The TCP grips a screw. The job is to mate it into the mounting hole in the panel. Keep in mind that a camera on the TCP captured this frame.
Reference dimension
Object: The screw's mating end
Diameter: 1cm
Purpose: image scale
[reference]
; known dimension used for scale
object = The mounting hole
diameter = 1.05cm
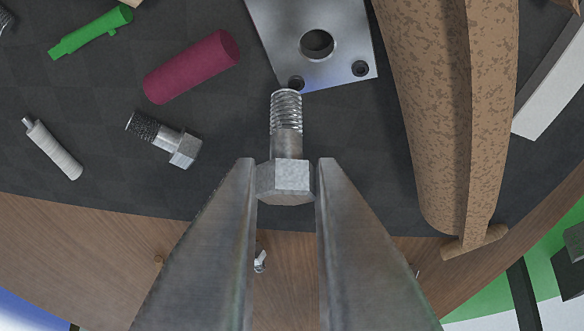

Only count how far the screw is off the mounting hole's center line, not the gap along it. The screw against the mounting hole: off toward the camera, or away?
away
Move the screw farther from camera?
No
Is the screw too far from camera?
Yes
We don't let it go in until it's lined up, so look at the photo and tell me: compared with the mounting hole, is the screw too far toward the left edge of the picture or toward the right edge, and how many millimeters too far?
Toward the left edge, 10 mm
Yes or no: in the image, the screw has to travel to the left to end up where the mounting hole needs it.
No
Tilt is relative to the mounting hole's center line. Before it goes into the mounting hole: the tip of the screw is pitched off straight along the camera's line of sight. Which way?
Toward the lens
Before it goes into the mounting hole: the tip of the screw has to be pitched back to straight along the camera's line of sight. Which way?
Away from the lens
